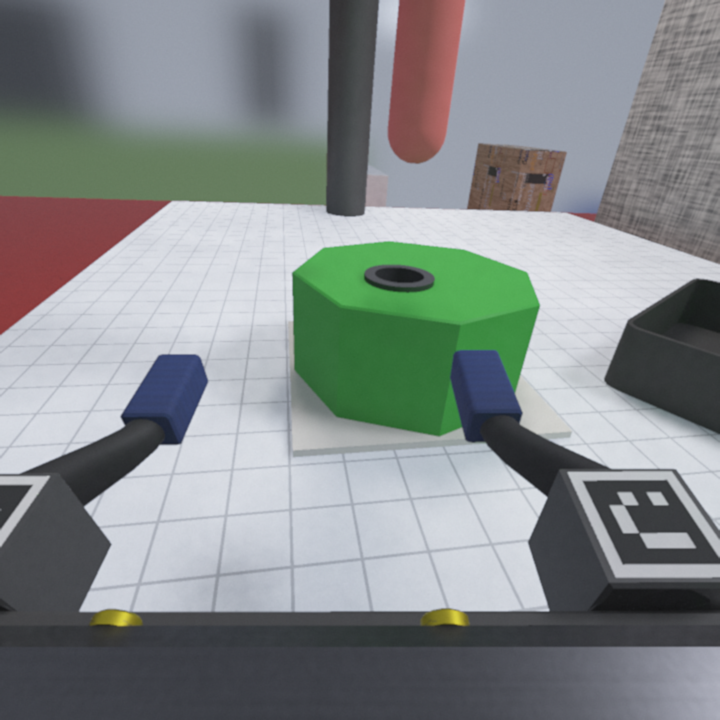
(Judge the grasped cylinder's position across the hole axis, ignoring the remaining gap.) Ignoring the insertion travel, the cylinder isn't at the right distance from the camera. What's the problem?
It's too close to the camera.
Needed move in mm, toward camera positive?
-5 mm
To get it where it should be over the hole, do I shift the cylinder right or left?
left
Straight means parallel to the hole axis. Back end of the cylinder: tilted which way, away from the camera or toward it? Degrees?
Away from the camera, 3°
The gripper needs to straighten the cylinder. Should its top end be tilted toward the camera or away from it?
toward
